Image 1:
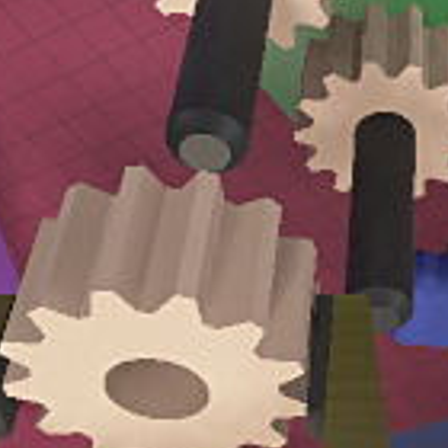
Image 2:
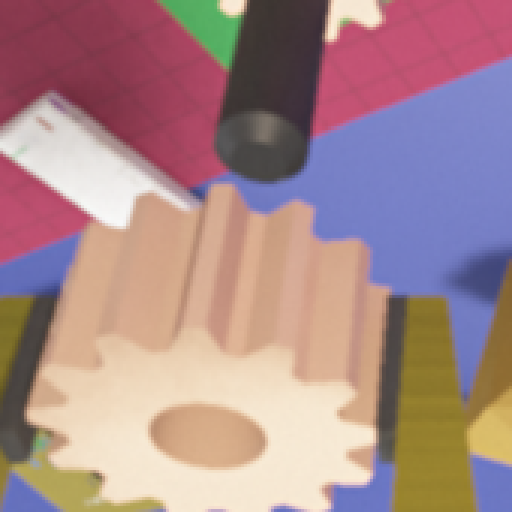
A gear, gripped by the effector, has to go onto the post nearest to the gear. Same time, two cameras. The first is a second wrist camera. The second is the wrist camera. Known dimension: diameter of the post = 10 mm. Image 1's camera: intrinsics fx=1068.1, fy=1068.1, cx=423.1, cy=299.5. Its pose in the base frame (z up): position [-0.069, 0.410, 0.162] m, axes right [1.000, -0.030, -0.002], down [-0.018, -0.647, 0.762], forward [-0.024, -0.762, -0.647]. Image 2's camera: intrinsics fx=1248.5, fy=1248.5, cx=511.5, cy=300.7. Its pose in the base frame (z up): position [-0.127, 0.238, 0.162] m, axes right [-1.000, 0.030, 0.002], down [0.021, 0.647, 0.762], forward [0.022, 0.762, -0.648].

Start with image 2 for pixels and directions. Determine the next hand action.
It's lined up and straight, so slide it straight on.
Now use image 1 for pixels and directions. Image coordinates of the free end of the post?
[204, 153]
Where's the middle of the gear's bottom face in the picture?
[181, 268]
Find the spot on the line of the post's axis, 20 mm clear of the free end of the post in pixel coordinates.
[179, 280]
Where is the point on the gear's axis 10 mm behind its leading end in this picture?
[166, 342]
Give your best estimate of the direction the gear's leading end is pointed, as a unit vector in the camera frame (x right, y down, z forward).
[0.01, -0.76, 0.65]
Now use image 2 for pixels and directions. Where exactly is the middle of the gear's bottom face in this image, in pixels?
[233, 296]
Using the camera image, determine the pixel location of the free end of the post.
[258, 162]
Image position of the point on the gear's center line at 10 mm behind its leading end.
[218, 382]
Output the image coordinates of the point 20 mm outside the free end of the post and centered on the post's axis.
[231, 310]
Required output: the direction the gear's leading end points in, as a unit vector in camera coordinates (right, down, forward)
[-0.01, -0.76, 0.65]
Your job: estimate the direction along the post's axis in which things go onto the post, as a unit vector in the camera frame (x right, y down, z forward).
[0.00, -0.76, 0.65]
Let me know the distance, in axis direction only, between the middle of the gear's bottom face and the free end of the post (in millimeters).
18 mm
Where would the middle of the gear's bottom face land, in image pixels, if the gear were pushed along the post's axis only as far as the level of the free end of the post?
[258, 162]
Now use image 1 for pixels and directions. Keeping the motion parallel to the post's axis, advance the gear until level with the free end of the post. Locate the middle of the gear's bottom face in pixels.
[204, 153]
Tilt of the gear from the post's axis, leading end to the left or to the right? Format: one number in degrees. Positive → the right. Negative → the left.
0
